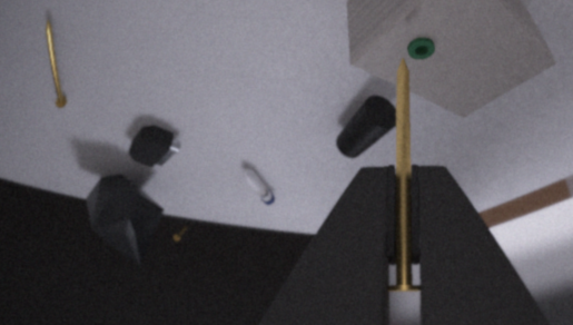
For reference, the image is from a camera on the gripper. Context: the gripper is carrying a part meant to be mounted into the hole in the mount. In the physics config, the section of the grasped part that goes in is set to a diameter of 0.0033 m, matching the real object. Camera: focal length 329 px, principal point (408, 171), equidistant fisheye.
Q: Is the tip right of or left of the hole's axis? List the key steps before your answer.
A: Tip at (403, 58), hole at (421, 50)
Gap along the axis ≈ 5.6 mm
Pushed straight in, it lands at (400, 44)
Its miss has a component of 19.6 px left
Scale that way ≈ 3.51 px/mm
Offset = 19.6 / 3.51 = 5.6 mm
Answer: left

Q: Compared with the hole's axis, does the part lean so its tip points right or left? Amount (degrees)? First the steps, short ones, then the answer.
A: Tip at (403, 58)
50 mm back along its center line: (403, 248)
If it were straight, that would be at (438, 245)
The difference has a component of 34.5 px left
At about 4.92 px/mm, that's 34.5 / 4.92 = 7.0 mm
Its back end leans asin(7.0 / 50) = 8° that way, so its tip points right
Answer: right, 8°

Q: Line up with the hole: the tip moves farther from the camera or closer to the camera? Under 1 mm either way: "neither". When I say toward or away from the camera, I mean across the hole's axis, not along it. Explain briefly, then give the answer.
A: Tip at (403, 58), hole at (421, 50)
Gap along the axis ≈ 5.6 mm
Pushed straight in, it lands at (400, 44)
Its miss has a component of 10.7 px closer to the camera
Scale that way ≈ 2.4 px/mm
Offset = 10.7 / 2.4 = 4.5 mm
Answer: farther

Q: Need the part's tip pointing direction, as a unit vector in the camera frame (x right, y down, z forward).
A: [-0.01, -0.92, 0.40]

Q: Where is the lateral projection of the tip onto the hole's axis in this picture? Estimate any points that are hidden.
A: (425, 64)
